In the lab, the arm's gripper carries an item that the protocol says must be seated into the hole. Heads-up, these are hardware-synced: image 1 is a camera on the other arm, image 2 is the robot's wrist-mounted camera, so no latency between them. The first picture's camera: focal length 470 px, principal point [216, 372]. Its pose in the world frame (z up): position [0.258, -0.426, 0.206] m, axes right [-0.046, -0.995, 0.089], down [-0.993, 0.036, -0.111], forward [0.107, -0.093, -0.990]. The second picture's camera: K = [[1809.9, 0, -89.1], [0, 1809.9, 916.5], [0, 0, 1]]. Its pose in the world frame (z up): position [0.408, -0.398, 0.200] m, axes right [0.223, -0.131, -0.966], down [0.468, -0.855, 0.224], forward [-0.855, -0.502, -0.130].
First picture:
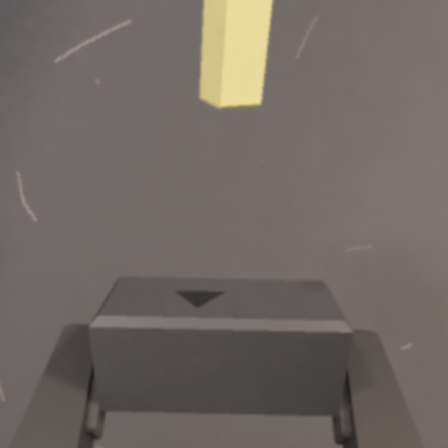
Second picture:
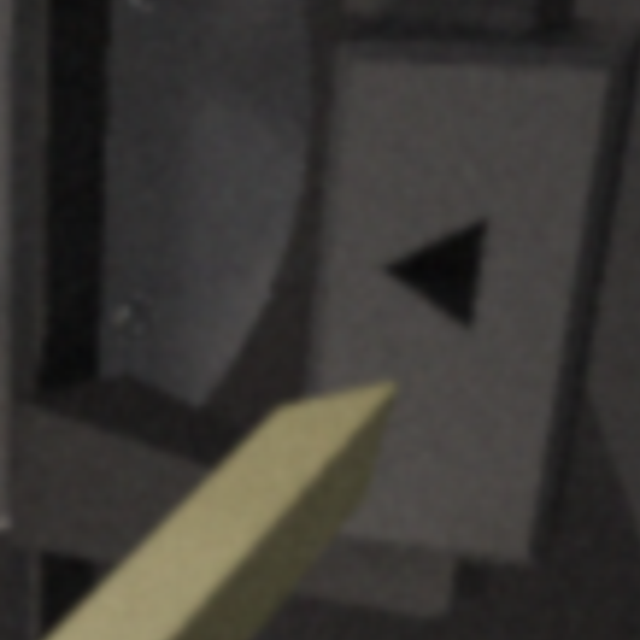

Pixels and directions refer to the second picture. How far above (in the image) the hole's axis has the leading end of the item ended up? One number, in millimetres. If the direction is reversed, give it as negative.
-4

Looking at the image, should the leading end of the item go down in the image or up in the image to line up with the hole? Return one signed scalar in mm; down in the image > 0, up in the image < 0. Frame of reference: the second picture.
-4

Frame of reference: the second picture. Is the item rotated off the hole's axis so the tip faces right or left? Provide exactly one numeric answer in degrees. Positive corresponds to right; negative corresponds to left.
+5.7

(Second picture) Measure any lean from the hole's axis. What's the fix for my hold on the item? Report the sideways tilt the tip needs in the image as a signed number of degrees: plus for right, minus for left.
-5.7°

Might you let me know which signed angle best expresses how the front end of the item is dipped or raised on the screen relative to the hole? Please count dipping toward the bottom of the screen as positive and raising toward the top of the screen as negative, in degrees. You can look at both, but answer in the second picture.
-3.4°
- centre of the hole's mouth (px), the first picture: [199, 296]
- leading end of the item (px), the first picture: [226, 105]
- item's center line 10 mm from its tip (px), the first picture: [233, 8]
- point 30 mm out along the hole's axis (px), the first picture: [198, 76]
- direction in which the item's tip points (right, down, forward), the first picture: [-0.07, 0.81, 0.58]
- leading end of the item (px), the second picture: [349, 427]
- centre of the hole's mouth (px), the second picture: [446, 272]
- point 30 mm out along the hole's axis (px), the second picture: [367, 386]
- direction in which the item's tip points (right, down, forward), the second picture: [0.48, -0.53, 0.70]
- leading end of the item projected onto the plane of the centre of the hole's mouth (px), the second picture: [421, 321]
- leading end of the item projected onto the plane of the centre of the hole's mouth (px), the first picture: [222, 300]
